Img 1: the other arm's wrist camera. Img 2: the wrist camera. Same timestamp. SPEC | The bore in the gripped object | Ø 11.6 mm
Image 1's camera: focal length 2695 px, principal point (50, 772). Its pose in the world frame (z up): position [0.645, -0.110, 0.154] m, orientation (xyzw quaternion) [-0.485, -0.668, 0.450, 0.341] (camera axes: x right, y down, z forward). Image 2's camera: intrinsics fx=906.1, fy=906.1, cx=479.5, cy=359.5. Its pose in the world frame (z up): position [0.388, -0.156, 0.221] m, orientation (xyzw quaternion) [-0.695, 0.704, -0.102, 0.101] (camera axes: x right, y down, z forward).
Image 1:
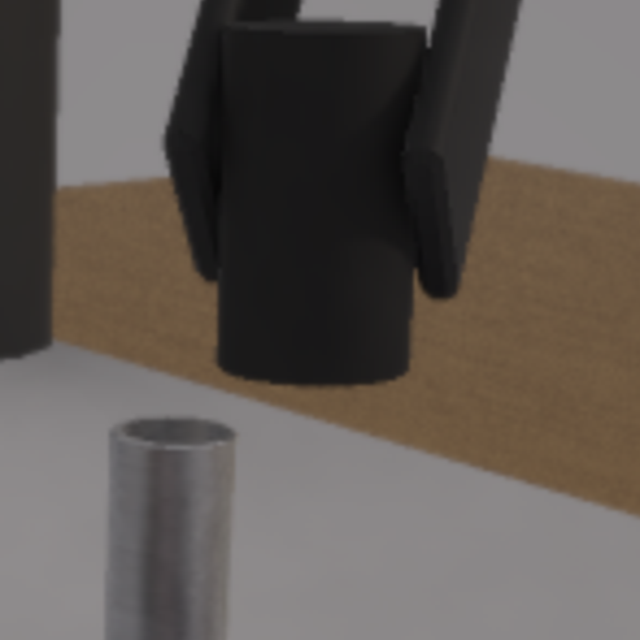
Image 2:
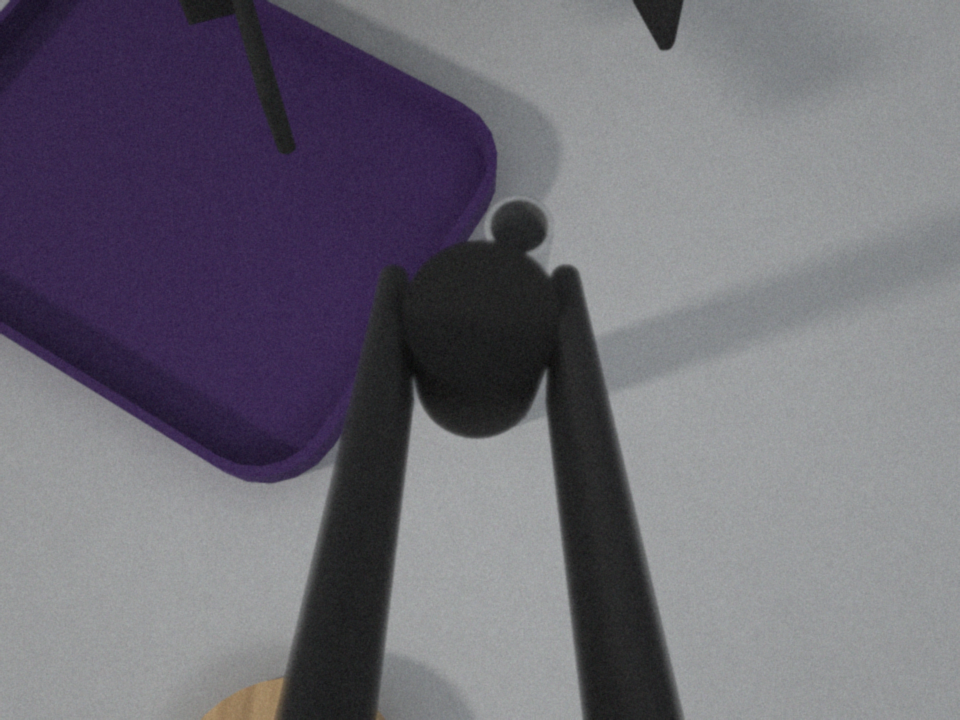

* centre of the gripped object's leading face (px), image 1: (312, 369)
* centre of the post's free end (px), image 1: (172, 430)
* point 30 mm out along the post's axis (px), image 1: (186, 41)
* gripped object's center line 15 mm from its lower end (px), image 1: (319, 192)
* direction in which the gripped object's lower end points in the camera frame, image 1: [-0.01, 0.95, 0.33]
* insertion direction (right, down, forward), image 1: [-0.02, 0.93, 0.36]
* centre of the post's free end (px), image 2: (519, 226)
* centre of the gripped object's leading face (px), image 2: (476, 378)
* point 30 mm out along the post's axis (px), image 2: (530, 110)
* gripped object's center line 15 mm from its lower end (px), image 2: (479, 348)
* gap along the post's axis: 0.8 mm
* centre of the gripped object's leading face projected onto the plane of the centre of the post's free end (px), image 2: (476, 379)
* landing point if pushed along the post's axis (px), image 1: (311, 378)

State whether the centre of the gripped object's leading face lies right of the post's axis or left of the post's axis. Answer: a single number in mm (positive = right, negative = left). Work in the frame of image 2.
-4.7

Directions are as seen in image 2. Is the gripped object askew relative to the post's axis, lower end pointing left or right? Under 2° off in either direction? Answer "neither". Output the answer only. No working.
neither

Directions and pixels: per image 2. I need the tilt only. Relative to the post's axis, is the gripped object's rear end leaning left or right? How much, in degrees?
1° right

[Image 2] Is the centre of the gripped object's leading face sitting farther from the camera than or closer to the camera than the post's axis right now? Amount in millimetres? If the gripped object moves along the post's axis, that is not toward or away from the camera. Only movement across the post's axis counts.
23.0 mm closer

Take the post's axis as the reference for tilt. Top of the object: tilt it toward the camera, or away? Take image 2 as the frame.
Away

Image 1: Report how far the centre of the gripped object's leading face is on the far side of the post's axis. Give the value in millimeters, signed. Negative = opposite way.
20.6
